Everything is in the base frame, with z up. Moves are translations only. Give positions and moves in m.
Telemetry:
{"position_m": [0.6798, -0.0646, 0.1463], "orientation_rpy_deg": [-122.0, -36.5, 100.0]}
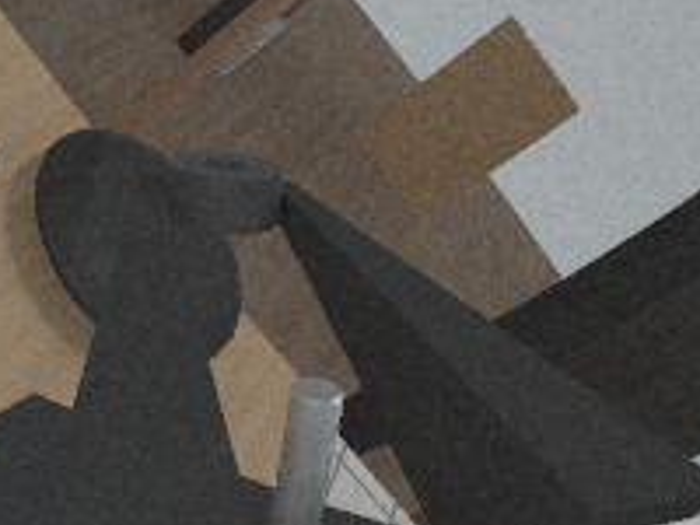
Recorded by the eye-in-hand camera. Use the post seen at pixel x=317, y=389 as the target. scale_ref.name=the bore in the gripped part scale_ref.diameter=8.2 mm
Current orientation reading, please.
[-122.0, -36.5, 100.0]
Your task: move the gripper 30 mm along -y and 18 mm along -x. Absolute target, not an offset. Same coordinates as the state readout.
[0.6618, -0.0946, 0.1463]
